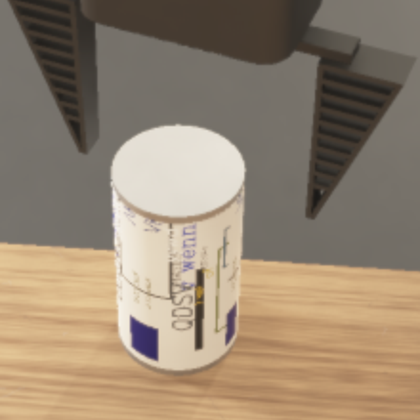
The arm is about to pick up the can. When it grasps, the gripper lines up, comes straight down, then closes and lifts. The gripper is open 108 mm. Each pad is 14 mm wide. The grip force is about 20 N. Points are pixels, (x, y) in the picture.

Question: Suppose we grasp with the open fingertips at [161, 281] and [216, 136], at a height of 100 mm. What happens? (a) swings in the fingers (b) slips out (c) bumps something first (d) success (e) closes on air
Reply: d
